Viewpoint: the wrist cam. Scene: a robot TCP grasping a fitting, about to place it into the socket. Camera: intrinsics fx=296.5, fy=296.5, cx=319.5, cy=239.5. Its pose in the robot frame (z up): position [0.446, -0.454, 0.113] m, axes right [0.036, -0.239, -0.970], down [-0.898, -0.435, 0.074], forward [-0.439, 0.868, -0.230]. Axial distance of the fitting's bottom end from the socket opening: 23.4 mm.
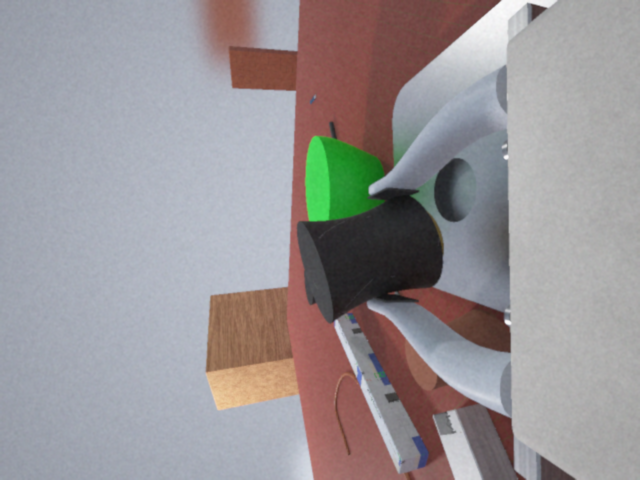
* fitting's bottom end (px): [422, 237]
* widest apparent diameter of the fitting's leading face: 63 px
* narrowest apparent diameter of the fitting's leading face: 34 px
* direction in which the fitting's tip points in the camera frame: [0.94, -0.27, 0.22]
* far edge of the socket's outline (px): [433, 193]
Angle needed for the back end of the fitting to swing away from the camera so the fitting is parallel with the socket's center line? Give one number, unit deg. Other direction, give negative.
1
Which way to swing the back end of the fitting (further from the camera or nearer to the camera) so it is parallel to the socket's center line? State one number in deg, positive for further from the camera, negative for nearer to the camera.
1
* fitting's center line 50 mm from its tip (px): [324, 268]
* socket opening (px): [453, 190]
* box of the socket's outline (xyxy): [433, 157, 476, 222]
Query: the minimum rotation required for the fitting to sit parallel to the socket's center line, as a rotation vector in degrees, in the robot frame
[-5, 10, 0]
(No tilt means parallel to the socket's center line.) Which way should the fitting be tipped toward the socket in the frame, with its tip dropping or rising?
dropping
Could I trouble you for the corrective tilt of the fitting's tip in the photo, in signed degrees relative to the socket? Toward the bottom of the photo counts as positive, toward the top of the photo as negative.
+12°
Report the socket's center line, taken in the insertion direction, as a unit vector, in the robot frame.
[0.00, 0.00, -1.00]
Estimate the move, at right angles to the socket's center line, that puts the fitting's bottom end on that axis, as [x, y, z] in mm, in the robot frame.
[17.3, 15.8, 0.0]
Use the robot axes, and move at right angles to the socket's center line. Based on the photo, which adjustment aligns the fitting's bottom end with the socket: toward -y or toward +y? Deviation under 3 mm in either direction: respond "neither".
+y
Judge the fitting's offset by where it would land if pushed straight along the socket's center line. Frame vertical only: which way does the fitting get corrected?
Toward the top
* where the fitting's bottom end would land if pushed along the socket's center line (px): [465, 234]
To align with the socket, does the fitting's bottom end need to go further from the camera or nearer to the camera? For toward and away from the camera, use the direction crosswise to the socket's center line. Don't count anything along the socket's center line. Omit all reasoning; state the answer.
further
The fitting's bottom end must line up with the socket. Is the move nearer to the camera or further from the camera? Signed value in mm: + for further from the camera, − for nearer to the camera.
7.8
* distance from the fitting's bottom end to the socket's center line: 23.5 mm
